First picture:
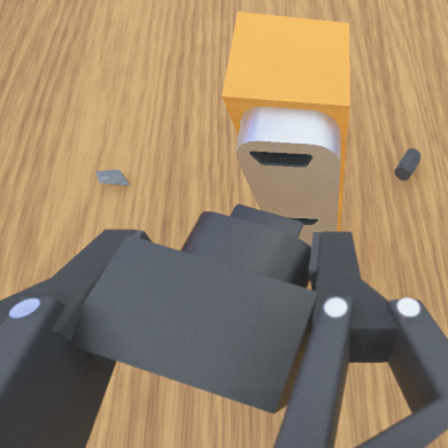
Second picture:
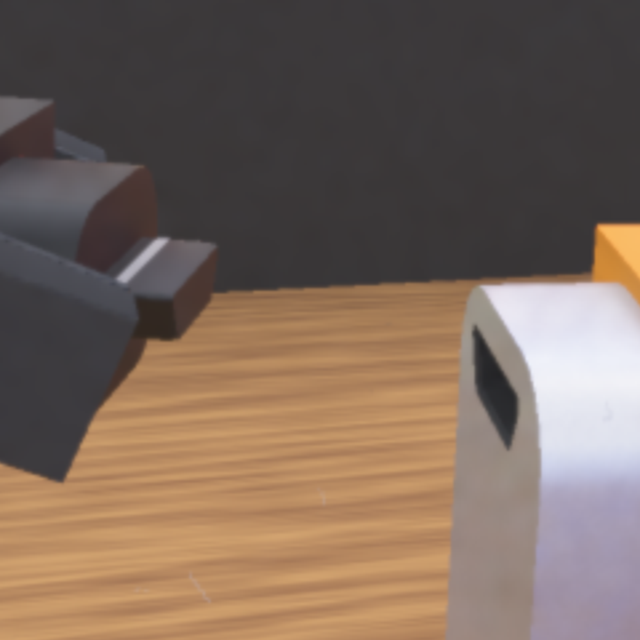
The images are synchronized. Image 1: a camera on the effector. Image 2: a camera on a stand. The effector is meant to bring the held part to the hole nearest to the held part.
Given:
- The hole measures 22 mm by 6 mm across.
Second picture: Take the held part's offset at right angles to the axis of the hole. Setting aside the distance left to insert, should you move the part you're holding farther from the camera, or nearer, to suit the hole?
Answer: Farther
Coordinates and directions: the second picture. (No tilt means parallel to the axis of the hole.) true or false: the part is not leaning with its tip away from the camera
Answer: true
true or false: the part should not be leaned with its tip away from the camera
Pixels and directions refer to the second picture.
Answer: false
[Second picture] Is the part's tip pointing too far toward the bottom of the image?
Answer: Yes
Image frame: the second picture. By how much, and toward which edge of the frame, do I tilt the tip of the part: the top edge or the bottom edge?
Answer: 6° toward the top edge
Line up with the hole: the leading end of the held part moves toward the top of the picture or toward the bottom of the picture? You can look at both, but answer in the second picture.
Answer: down
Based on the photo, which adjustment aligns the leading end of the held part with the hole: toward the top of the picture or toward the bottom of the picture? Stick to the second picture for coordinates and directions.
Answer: down
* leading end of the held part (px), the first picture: (272, 217)
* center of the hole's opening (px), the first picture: (282, 159)
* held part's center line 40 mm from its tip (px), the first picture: (212, 346)
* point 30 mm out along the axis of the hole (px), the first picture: (276, 230)
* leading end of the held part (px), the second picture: (196, 294)
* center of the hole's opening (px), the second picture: (493, 389)
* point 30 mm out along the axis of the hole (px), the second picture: (209, 397)
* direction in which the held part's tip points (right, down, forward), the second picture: [0.99, 0.08, -0.07]
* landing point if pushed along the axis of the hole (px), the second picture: (501, 288)
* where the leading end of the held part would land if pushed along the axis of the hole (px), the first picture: (279, 135)
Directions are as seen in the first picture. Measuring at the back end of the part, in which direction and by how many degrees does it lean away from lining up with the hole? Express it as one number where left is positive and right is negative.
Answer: +17°
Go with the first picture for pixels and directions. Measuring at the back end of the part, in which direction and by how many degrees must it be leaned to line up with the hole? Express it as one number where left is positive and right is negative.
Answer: -17°
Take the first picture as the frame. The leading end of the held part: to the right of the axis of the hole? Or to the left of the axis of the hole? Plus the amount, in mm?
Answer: left, 1.7 mm
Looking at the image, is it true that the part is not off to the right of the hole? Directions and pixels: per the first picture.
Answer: Yes
